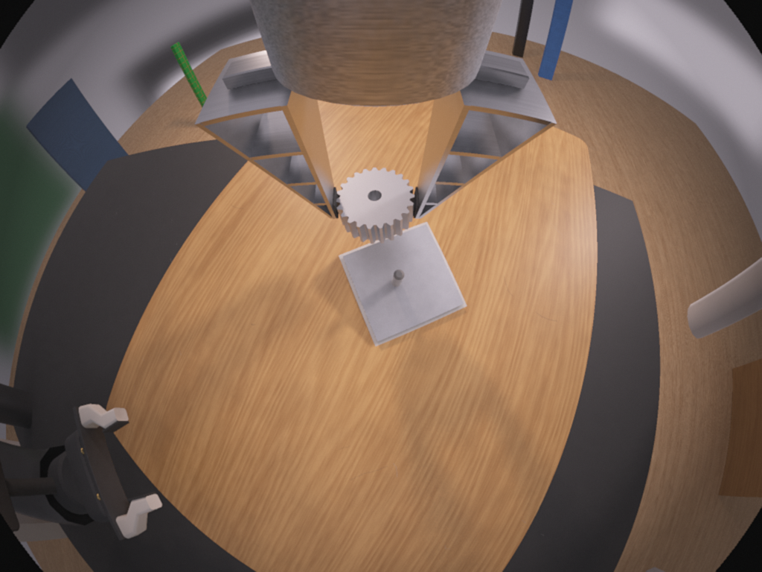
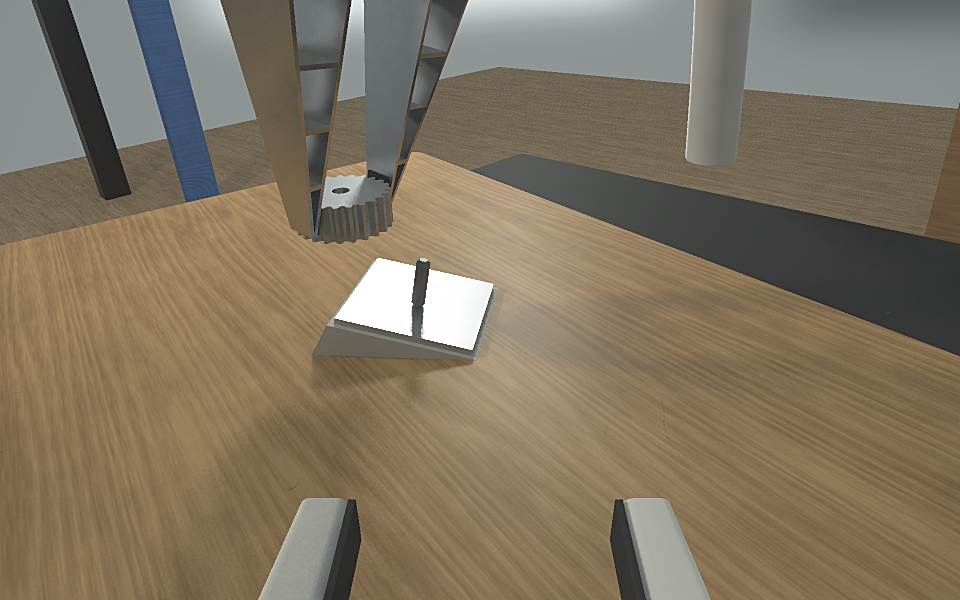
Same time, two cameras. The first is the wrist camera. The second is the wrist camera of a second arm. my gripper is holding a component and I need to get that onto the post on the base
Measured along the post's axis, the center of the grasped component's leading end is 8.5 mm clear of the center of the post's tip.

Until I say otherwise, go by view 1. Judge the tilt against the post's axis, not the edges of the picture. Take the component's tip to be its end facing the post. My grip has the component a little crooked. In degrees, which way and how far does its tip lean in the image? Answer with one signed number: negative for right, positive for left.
-6°

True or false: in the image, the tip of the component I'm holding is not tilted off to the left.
True

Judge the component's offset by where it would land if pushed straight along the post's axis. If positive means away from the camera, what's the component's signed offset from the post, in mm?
+36.6 mm

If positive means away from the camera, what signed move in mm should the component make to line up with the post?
-36.6 mm

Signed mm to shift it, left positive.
-18.5 mm

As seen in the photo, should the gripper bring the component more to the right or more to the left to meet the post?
It should bring it more to the right.

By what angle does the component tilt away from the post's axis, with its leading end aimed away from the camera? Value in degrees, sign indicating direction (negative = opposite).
-8
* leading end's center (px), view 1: (377, 212)
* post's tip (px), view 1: (399, 274)
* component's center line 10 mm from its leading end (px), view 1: (375, 202)
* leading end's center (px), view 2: (345, 224)
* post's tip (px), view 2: (423, 259)
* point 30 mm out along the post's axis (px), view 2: (431, 202)
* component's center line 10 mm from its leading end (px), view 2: (342, 204)
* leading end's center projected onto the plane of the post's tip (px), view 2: (344, 240)
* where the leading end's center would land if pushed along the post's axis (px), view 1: (377, 217)

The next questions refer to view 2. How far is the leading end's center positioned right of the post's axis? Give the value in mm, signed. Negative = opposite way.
-39.2

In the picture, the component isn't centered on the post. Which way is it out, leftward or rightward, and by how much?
Leftward, 39.2 mm
